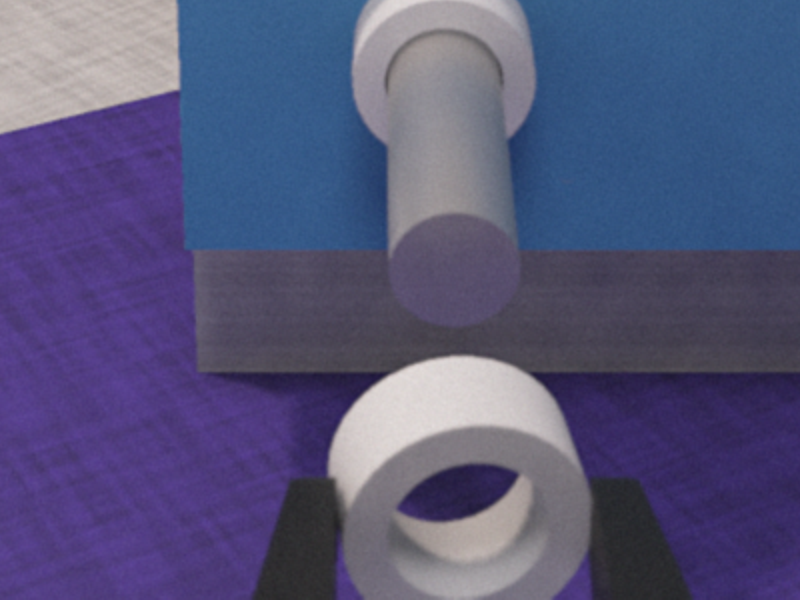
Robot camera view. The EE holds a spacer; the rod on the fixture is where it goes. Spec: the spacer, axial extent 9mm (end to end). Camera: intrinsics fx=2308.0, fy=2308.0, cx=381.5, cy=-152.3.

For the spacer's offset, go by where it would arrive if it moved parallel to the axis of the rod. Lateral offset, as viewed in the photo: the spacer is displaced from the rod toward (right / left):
Left
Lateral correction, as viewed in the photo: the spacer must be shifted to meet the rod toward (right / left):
Right
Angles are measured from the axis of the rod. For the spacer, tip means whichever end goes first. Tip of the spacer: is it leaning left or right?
Left.
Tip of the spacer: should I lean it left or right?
Right.
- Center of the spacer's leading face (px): (448, 457)
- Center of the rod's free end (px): (454, 270)
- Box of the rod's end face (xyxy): [389, 213, 519, 326]
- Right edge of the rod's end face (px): (520, 267)
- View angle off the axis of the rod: 31.7 degrees
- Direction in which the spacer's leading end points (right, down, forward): [-0.14, -0.37, 0.92]
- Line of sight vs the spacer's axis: 37.9 degrees
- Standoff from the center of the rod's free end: 27.9 mm
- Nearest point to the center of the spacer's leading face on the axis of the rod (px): (464, 457)
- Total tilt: 8.1 degrees
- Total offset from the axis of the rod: 1.3 mm
